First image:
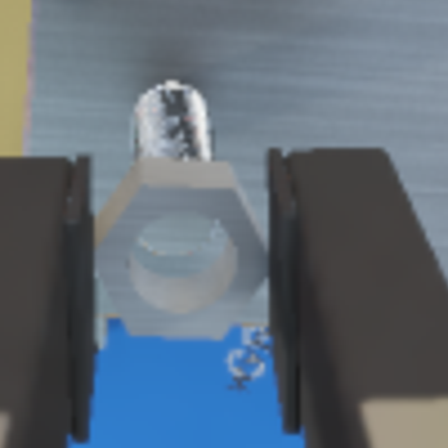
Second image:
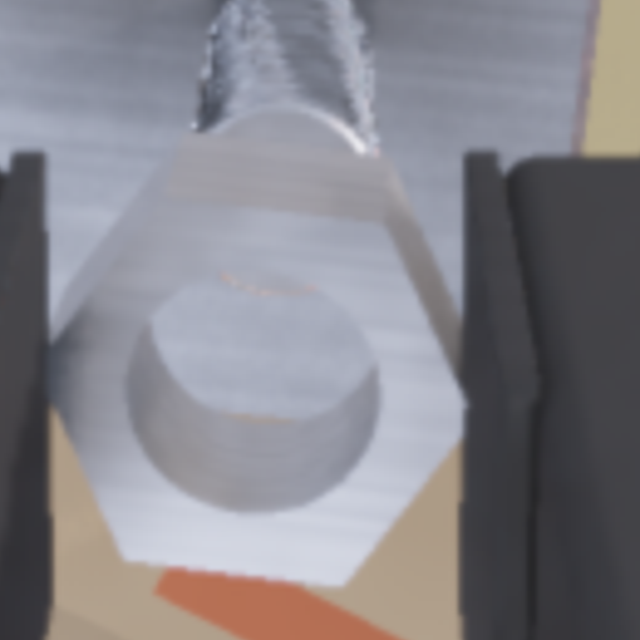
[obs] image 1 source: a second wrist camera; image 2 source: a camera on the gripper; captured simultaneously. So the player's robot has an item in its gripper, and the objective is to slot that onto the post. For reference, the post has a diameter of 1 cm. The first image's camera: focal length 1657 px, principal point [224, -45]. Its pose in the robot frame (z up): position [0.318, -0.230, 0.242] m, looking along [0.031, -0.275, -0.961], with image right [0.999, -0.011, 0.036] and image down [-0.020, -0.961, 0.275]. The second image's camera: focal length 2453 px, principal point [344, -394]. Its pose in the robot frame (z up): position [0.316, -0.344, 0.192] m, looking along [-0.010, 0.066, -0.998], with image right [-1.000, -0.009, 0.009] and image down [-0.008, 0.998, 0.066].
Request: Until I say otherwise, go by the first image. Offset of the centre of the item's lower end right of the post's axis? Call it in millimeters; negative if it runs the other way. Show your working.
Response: Leading end at [177, 230], post at [173, 217]
Gap along the axis ≈ 8.4 mm
Pushed straight on, it lands at [176, 197]
Its miss has a component of 4.0 px right
Scale that way ≈ 9.16 px/mm
Offset = 4.0 / 9.16 = 0.4 mm
So: +0.4

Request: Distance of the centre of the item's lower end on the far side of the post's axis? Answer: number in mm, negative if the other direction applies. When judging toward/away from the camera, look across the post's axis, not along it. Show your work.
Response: The first image: leading end at [177, 230], post at [173, 217]
The second image: leading end at [267, 311], post at [281, 201]
Let g be the gap along the axis, d the offset away from the first image's camera, and s the offset to the right in the first image
s ≈ 0.4 mm
In the first image it looks 1.3 mm out along the axis: 0.42 g + 0.91 d = 1.3
In the second image it looks 4.8 mm out along the axis: 0.3 g - 0.95 d + 0.04 s = 4.8
Solving: g = 8.3 mm, d = -2.4 mm
So: -2.4
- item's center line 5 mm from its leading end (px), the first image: [180, 249]
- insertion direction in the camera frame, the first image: [-0.04, -0.27, 0.96]
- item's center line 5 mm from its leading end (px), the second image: [259, 358]
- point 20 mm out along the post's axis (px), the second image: [272, 353]
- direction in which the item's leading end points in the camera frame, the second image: [0.04, -0.12, 0.99]
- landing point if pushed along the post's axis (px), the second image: [271, 250]
